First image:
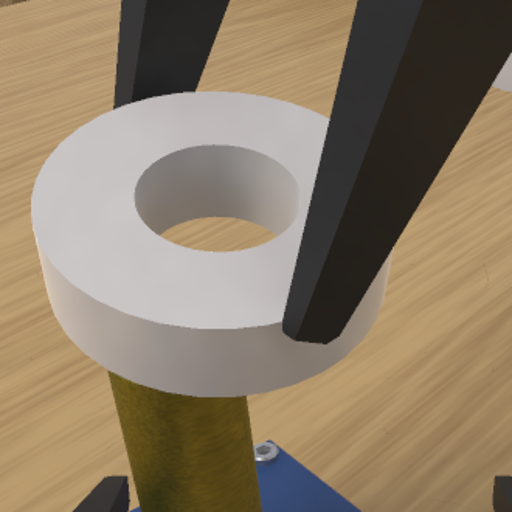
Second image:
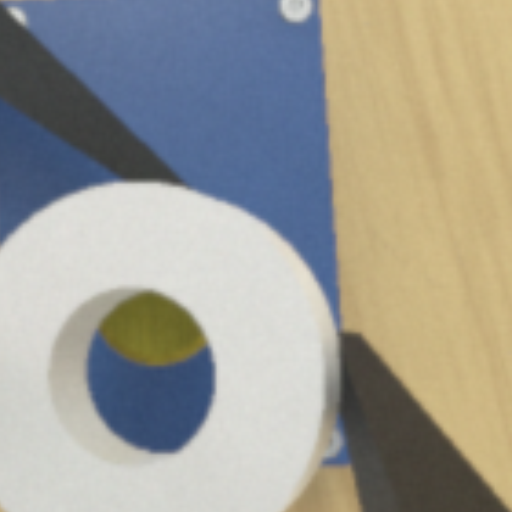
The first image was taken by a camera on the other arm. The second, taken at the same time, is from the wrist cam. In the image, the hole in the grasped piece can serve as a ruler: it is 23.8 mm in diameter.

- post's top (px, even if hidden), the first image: [170, 338]
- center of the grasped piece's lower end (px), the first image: [219, 267]
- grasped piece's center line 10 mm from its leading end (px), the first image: [218, 217]
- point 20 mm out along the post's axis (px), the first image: [148, 218]
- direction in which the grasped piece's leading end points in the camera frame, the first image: [-0.07, 0.63, 0.78]
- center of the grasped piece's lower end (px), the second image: [162, 371]
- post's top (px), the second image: [157, 298]
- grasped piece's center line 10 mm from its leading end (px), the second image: [139, 374]
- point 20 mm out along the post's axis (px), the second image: [158, 302]
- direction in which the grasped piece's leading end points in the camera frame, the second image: [0.32, 0.08, 0.95]
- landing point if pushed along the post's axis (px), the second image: [161, 365]
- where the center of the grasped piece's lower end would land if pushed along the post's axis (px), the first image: [226, 315]
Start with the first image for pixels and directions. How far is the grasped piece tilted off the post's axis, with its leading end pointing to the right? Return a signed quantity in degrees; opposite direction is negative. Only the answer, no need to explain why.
-4.9
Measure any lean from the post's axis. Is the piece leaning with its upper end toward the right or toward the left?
Its upper end is leaning toward the right.
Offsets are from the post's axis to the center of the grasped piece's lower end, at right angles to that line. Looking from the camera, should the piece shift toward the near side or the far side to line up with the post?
Near side
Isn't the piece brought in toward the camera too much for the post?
No
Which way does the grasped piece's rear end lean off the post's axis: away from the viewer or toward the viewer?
toward
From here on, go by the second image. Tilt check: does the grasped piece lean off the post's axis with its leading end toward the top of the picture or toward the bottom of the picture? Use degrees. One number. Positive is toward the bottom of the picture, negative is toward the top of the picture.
2.6
